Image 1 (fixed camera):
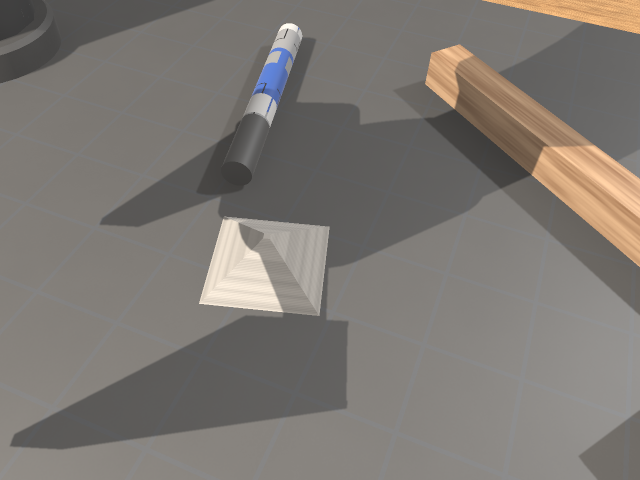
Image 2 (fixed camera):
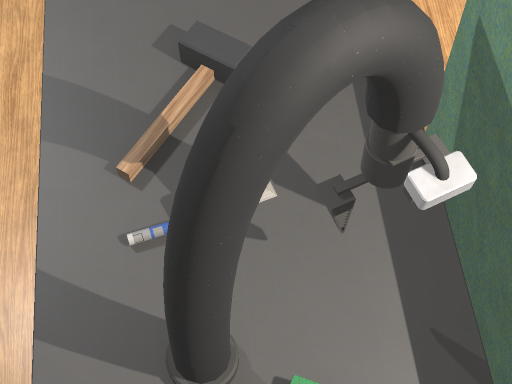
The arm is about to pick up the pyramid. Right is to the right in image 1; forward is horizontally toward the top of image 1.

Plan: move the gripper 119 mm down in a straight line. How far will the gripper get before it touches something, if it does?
About 110 mm
